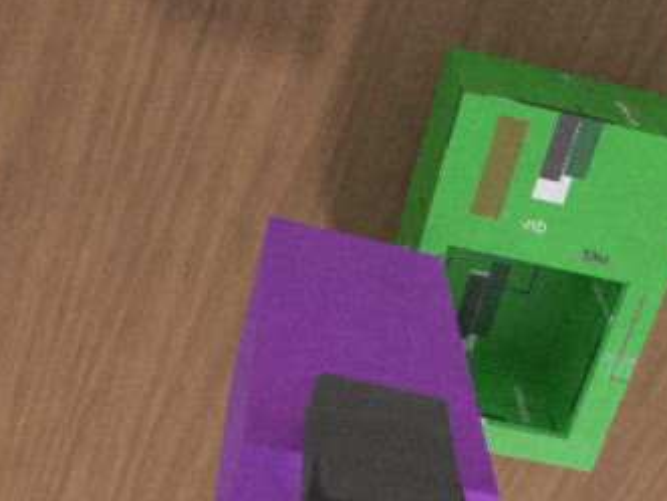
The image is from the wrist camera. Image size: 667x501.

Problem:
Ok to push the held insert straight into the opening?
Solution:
Not yet. Tilt the held insert's tail end 2° to the far side, pivoting on its tip. Move the held insert 39 mm right and 21 mm to the far side. Then slide it straight in.
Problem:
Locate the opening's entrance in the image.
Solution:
(509, 346)
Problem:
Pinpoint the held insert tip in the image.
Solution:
(333, 315)
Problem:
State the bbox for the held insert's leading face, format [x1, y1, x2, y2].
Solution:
[232, 215, 440, 406]
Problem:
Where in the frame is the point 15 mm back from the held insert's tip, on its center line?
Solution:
(334, 344)
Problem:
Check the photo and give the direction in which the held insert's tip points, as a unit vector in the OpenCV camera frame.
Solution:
[-0.01, -0.50, 0.86]
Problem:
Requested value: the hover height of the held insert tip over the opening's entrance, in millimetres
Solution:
11 mm
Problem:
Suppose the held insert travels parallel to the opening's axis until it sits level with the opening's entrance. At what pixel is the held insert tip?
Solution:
(333, 293)
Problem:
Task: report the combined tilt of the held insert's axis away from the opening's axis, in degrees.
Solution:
2°
